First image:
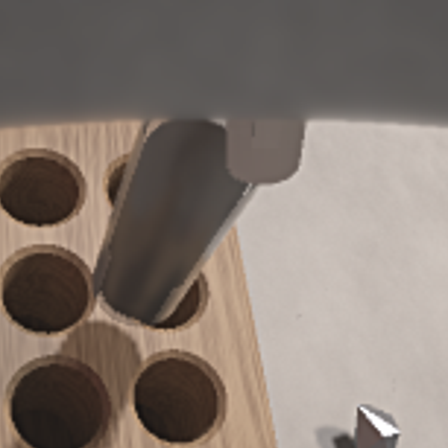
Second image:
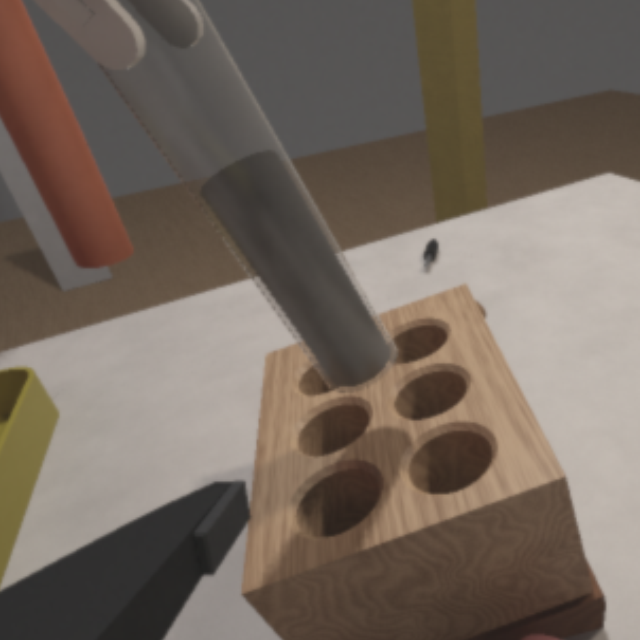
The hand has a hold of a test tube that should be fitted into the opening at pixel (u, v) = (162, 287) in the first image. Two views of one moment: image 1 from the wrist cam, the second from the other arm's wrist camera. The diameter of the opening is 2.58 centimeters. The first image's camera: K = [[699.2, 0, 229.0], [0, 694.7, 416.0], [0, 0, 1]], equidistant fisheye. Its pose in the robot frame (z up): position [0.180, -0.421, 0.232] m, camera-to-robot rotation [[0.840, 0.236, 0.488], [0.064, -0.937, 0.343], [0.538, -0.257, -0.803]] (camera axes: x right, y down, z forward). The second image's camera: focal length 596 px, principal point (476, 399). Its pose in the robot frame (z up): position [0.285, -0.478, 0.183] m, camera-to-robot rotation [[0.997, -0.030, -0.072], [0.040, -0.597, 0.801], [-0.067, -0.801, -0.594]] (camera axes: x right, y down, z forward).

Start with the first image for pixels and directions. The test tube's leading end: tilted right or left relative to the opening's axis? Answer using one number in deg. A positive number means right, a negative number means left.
+5

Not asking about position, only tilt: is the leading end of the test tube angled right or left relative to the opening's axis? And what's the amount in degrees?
right, 5°

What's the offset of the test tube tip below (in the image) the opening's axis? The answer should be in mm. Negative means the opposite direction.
+12

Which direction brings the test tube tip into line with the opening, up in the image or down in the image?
up

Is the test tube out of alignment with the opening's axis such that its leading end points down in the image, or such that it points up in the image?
up

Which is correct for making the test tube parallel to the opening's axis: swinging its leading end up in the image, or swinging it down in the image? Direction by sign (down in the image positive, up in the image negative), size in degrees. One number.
+5

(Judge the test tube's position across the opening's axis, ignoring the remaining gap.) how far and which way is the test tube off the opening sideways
13 mm left

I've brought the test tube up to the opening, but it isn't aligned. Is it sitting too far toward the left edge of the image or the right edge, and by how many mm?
The left edge, 13 mm

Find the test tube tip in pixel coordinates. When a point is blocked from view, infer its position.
(136, 285)

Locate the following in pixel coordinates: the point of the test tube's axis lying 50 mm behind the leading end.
(180, 196)

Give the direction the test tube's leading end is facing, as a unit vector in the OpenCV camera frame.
[-0.29, 0.17, 0.94]

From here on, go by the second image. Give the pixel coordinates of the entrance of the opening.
(428, 390)

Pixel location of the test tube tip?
(362, 367)

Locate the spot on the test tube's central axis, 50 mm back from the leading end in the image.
(270, 222)

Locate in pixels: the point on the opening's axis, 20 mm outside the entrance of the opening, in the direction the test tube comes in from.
(409, 342)

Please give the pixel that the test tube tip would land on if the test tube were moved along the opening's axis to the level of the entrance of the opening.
(389, 422)

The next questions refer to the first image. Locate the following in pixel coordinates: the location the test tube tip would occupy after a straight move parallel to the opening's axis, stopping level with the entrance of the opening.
(116, 318)
